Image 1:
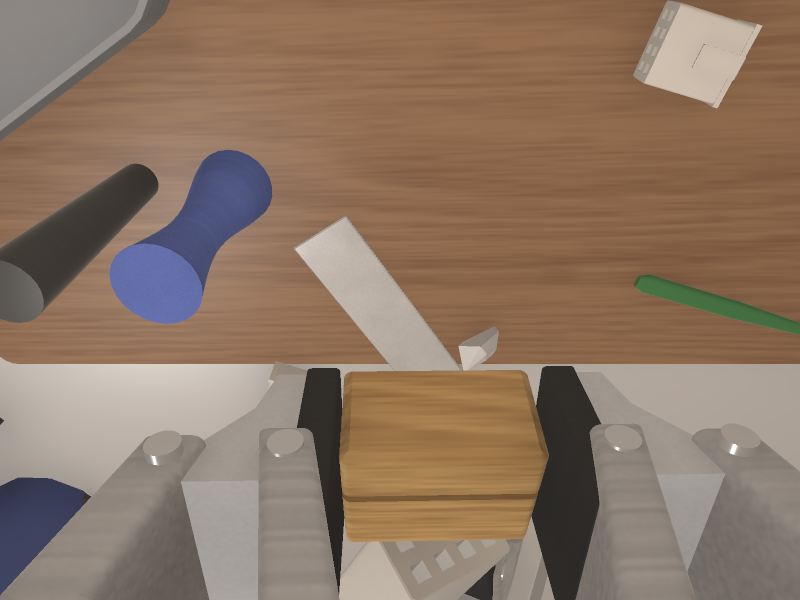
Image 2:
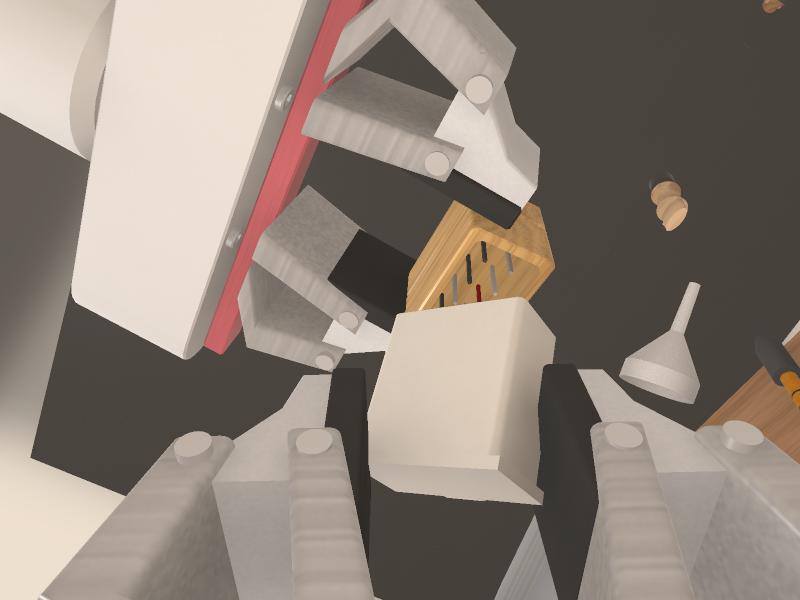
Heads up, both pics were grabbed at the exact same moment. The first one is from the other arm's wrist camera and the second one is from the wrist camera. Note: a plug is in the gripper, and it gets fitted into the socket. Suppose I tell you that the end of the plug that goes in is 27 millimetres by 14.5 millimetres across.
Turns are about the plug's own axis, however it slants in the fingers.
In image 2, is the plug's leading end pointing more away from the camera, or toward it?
Away

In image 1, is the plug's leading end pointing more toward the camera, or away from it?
Toward

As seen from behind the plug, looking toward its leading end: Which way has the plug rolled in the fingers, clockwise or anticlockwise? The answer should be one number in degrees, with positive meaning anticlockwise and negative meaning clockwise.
+35
